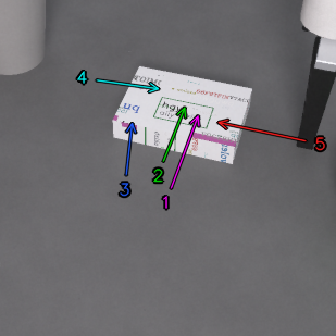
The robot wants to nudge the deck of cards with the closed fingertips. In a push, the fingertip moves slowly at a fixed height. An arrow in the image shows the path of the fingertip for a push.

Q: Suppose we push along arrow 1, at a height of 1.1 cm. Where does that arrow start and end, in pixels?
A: From [171, 188] to [197, 116]

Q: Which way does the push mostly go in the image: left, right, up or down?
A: up

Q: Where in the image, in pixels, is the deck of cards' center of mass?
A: [183, 112]

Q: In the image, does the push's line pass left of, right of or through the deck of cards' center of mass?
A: Right of it

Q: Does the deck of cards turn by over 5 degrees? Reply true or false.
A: true
